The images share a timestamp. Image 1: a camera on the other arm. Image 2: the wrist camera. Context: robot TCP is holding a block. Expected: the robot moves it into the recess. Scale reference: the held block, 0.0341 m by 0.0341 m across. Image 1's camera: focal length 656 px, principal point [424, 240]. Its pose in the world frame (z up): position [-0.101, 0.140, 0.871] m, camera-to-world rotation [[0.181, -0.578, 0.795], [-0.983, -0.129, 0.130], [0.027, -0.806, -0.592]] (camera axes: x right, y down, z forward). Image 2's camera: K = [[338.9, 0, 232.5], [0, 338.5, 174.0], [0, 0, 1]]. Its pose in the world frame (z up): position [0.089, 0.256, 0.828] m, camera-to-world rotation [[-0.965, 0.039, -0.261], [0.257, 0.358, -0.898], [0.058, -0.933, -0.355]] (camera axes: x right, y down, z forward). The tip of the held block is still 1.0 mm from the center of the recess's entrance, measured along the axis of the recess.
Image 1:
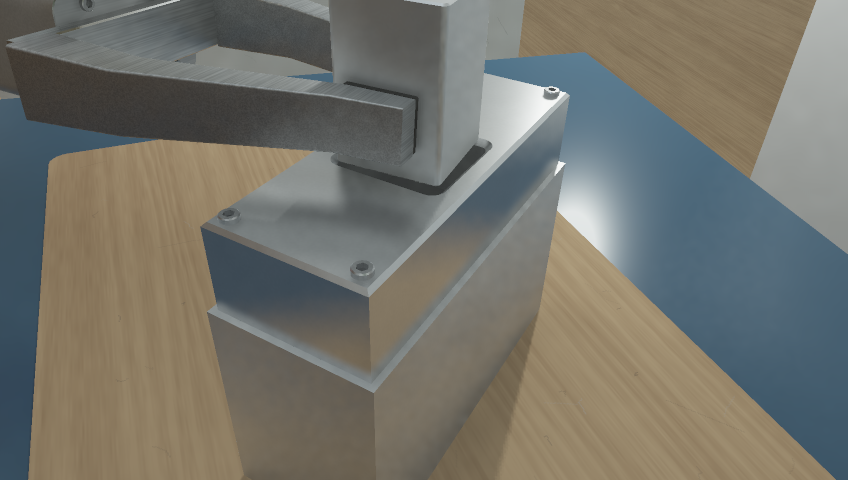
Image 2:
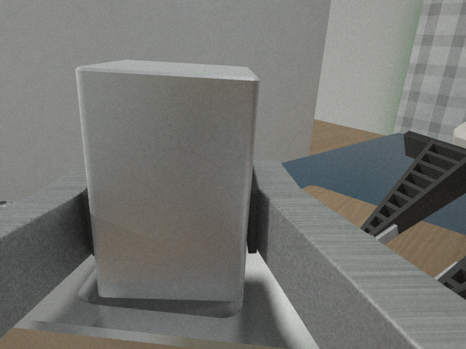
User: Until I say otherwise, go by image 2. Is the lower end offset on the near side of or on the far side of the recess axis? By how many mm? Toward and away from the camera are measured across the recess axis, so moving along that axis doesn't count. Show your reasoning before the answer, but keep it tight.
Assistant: Image 2: lower end at [178, 258], recess at [175, 260]
Image 1: lower end at [410, 149], recess at [413, 151]
Let g be the gap along the axis, d the offset away from image 2's camera, and s the offset to the right in image 2
s ≈ 1.0 mm
In image 2 it looks 0.4 mm out along the axis: 0.82 g + 0.57 d = 0.4
In image 1 it looks -1.0 mm across the axis (right is positive): 0.96 d - 0.29 s = -1.0
Solving: g = 1.0 mm, d = -0.7 mm
Final answer: 0.7 mm to the near side

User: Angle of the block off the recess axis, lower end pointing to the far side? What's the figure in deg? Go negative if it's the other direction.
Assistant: 0

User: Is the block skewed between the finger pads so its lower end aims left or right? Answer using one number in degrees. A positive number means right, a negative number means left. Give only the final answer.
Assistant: -4

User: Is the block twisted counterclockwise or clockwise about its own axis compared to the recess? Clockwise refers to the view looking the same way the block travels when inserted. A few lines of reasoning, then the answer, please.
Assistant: Across its lower end, its midline runs from [119, 256] to [237, 260]
Matched to the recess, that would run from [121, 252] to [237, 264]
So it's rolled about 6° counterclockwise
Final answer: Counterclockwise

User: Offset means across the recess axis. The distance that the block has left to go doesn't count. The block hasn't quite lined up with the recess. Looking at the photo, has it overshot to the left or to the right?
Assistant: It has overshot to the right.

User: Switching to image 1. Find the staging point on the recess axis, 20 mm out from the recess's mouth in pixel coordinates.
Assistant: [414, 92]

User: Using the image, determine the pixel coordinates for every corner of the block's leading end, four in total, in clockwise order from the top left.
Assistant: [337, 161], [386, 118], [477, 139], [437, 187]

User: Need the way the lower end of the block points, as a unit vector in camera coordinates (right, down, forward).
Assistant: [-0.03, 0.81, 0.59]

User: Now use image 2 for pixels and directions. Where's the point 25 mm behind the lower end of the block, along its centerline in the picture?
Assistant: [179, 176]

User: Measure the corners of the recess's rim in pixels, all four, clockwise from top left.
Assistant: [135, 223], [241, 233], [233, 312], [82, 296]

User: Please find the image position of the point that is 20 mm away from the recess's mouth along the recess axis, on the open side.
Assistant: [175, 196]

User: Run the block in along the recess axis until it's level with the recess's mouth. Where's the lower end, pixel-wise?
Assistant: [178, 261]

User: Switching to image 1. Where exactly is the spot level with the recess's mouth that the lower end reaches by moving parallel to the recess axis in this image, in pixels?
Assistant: [410, 152]

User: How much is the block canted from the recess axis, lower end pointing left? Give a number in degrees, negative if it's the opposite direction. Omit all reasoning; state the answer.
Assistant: 0
